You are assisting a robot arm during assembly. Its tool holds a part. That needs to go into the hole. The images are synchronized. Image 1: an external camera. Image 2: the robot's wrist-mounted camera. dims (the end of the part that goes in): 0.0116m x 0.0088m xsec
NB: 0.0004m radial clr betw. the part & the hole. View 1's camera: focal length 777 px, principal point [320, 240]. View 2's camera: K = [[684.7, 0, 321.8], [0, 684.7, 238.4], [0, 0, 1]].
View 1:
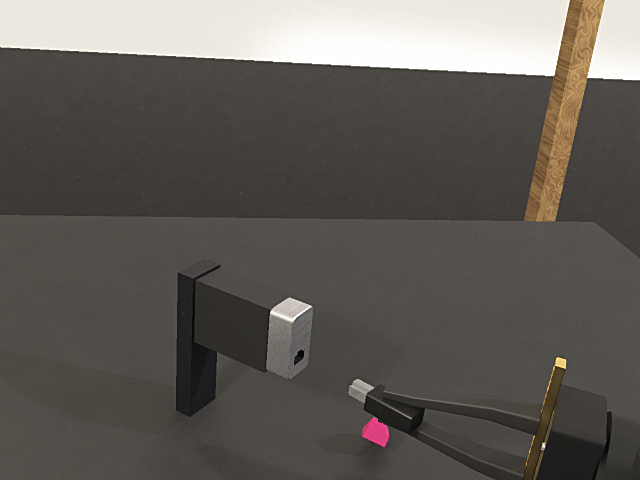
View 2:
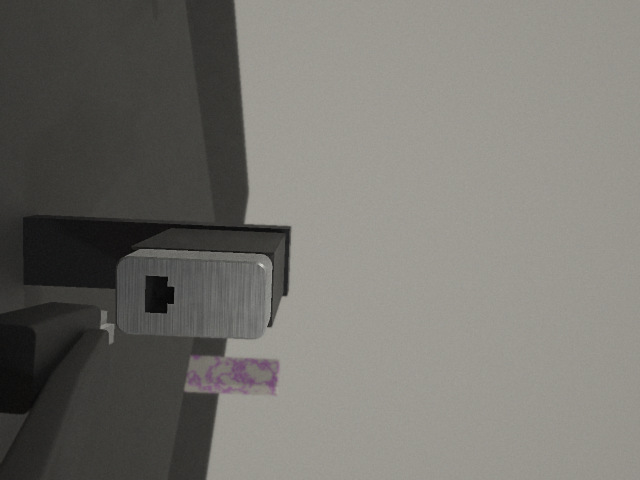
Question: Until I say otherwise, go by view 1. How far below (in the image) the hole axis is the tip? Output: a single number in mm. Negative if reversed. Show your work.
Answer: Tip at [353, 386], hole at [299, 357]
Gap along the axis ≈ 43.8 mm
Pushed straight in, it lands at [299, 363]
Its miss has a component of 5.5 px toward the bottom of the picture
Scale that way ≈ 1.46 px/mm
Offset = 5.5 / 1.46 = 3.8 mm
=> 3.8

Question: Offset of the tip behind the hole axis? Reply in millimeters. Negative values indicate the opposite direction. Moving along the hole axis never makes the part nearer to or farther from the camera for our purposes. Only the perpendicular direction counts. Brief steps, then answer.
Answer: View 1: tip at [353, 386], hole at [299, 357]
View 2: tip at [93, 331], hole at [156, 294]
Let g be the gap along the axis, d the offset away from view 1's camera, and s the offset downward in view 1
s ≈ 3.8 mm
In view 1 it looks 41.4 mm out along the axis: 0.9 g + 0.43 d = 41.4
In view 2 it looks 18.6 mm out along the axis: 0.31 g + 0.93 d + 0.2 s = 18.6
Solving: g = 43.8 mm, d = 4.6 mm
=> 4.6

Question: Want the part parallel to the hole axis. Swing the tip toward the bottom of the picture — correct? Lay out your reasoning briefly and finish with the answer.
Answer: Tip at [353, 386]
50 mm back along its center line: [416, 421]
If it were straight, that would be at [421, 415]
The difference has a component of 6.9 px toward the bottom of the picture
At about 1.58 px/mm, that's 6.9 / 1.58 = 4.4 mm
Its rear end leans asin(4.4 / 50) = 5° that way, so its tip points toward the top of the picture
=> yes

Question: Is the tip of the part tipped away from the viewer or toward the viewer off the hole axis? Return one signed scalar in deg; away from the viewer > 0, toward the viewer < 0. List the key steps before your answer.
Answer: If it were straight, the part would be seen about 69° from end-on
It's seen about 65° from end-on
Its rear end leans 69 - 65 = 4° toward the viewer, so its tip points away from the viewer
=> 4
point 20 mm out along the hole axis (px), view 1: [323, 367]
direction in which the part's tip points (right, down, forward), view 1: [-0.78, -0.34, 0.53]
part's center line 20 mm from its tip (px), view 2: [63, 343]
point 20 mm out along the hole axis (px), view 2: [139, 307]
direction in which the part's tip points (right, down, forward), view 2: [0.03, -0.01, 1.00]
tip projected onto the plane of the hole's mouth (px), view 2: [138, 297]
